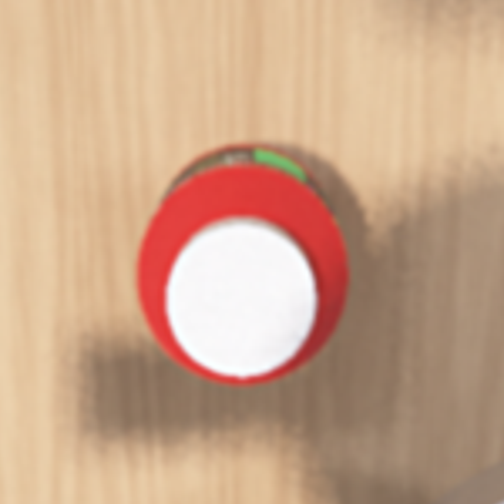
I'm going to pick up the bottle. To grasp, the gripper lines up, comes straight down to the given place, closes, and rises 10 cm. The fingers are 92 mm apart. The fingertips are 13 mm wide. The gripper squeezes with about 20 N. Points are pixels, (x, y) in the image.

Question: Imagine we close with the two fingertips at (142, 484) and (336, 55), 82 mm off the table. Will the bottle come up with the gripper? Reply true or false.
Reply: true
